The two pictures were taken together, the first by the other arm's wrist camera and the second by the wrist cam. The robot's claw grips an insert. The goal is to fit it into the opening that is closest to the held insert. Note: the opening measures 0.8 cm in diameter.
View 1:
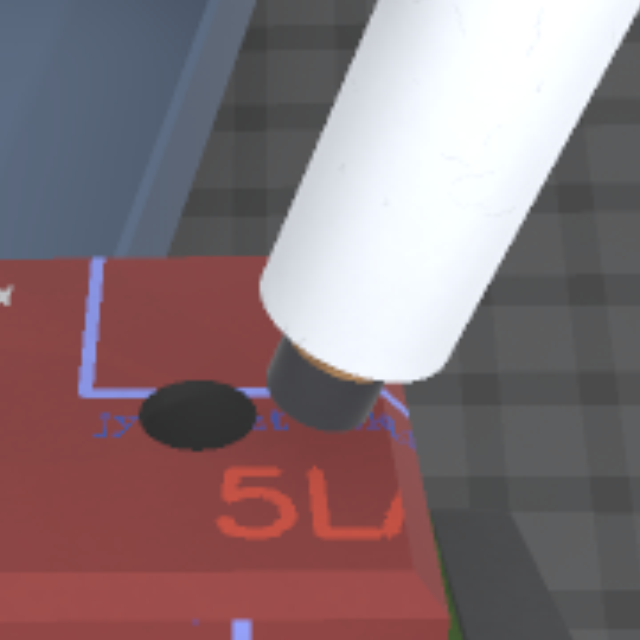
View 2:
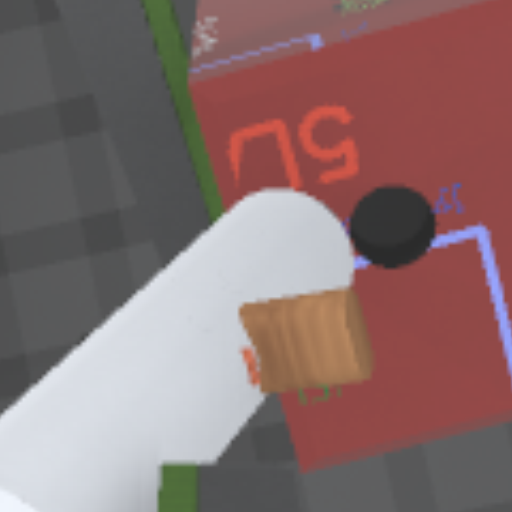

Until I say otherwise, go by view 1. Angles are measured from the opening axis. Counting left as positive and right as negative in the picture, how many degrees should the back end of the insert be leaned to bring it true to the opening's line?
18°
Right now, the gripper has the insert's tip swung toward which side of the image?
Left
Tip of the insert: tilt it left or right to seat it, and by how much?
Right by 18°
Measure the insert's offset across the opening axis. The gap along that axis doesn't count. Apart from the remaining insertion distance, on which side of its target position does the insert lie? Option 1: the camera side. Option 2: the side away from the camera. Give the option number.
1
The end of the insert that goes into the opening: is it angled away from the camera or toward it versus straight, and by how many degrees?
Away from the camera, 3°
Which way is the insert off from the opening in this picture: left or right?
right
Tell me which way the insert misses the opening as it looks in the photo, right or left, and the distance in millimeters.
Right, 7.8 millimeters
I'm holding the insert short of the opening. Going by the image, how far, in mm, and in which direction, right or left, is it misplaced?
7.8 mm, right
